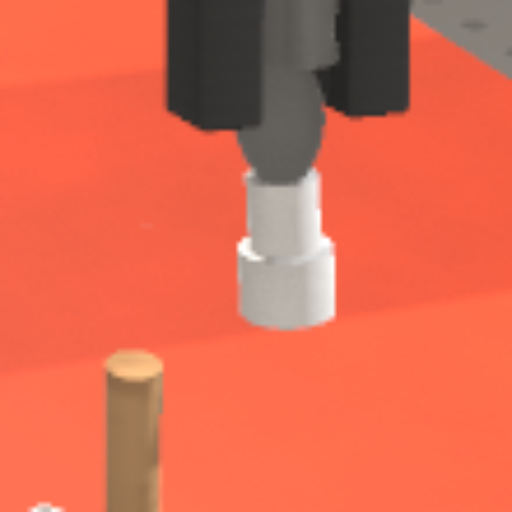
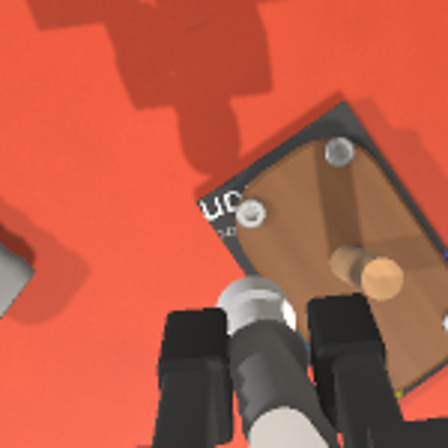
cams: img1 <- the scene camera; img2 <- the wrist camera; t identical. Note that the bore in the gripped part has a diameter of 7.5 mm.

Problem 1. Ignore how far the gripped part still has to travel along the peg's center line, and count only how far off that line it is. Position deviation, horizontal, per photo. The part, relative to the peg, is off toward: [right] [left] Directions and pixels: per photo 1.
Right
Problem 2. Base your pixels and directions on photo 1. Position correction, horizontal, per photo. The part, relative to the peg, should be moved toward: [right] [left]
Left
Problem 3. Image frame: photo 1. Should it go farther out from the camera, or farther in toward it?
Farther in toward the camera, 11.8 mm.
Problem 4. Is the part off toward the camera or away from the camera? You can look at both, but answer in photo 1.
away from the camera
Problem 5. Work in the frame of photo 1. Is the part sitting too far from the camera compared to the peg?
Yes
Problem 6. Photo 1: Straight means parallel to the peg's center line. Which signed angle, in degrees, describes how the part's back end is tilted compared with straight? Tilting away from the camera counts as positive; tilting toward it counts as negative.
+8°
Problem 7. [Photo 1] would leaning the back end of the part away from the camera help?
no
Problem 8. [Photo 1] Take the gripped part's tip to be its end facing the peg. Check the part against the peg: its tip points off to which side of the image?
Right
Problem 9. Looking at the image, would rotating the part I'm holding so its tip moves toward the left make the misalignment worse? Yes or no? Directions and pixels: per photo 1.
No
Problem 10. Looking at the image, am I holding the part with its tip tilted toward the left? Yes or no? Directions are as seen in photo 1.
No
